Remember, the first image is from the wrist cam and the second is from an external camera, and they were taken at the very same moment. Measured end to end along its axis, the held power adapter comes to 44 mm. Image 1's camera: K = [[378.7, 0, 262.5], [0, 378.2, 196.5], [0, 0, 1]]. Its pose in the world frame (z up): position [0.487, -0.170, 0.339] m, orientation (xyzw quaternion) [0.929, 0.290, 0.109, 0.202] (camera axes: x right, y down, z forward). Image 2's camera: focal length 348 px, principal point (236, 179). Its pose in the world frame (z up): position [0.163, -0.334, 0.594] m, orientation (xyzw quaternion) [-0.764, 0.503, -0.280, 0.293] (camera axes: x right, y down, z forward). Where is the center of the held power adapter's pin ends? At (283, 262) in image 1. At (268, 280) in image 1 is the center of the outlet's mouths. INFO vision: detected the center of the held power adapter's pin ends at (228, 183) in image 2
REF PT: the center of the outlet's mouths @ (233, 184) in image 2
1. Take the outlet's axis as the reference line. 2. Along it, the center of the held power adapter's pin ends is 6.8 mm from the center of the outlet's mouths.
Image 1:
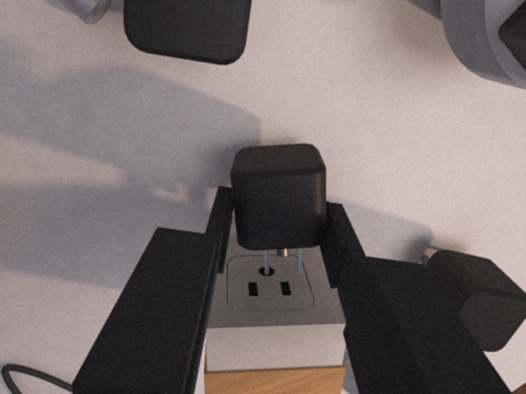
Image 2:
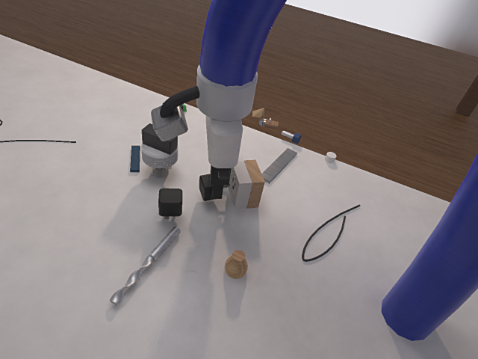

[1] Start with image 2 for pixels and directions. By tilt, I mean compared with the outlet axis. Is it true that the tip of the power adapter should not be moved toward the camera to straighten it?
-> No

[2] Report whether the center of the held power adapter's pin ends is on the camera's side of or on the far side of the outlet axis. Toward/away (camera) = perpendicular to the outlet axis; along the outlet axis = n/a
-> Far side

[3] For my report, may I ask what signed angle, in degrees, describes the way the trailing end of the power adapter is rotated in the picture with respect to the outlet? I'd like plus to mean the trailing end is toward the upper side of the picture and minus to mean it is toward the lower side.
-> -7°
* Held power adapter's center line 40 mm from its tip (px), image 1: (277, 167)
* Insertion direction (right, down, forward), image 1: [-0.04, 0.90, 0.44]
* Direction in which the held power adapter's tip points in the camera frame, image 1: [0.07, 0.92, 0.39]
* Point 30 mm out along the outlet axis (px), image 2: (215, 186)
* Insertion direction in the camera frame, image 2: [0.96, -0.07, 0.26]
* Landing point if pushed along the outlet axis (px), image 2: (232, 183)
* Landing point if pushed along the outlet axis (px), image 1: (282, 276)

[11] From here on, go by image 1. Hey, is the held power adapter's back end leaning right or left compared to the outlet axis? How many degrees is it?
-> Left, 6 degrees

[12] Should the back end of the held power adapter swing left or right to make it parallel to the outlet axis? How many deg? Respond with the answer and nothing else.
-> Right, 6 degrees

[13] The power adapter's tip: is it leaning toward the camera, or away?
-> toward
